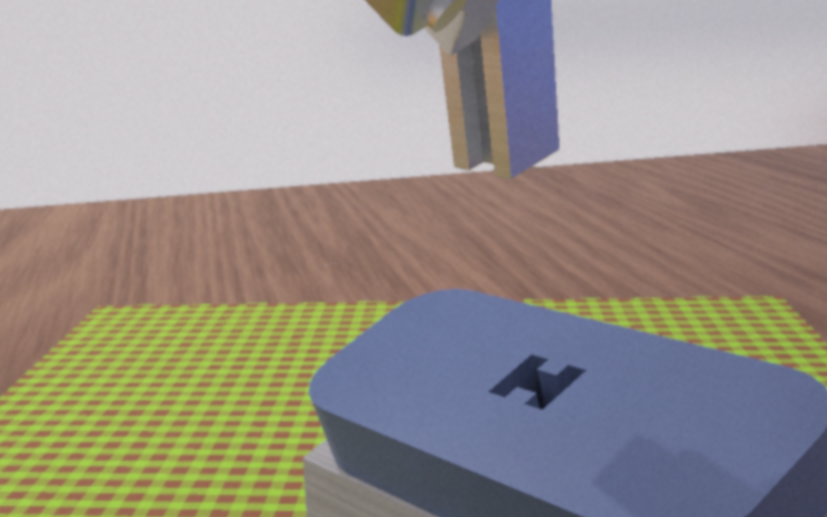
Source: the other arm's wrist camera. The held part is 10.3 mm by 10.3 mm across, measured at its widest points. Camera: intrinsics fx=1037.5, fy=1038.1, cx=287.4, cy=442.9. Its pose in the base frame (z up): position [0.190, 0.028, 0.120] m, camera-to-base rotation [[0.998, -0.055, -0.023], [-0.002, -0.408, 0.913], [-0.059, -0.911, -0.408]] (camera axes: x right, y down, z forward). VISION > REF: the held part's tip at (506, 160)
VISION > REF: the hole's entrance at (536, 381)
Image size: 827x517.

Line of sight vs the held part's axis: 68 degrees
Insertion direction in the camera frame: [0.32, 0.76, 0.56]
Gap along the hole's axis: 36 mm
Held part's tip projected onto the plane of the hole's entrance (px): (551, 369)

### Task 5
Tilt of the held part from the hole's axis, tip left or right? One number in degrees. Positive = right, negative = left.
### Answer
-6

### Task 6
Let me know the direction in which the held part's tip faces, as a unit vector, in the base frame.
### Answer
[0.15, 0.20, -0.97]

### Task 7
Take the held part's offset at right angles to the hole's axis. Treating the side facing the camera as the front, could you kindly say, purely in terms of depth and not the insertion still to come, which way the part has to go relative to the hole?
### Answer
Toward the front

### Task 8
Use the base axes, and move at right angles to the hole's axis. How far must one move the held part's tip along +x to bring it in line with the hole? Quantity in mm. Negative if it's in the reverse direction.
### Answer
-3

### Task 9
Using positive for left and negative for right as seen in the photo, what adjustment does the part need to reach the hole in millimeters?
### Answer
+3 mm

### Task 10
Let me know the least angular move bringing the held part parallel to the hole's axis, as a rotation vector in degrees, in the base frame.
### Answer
[1, -6, -1]
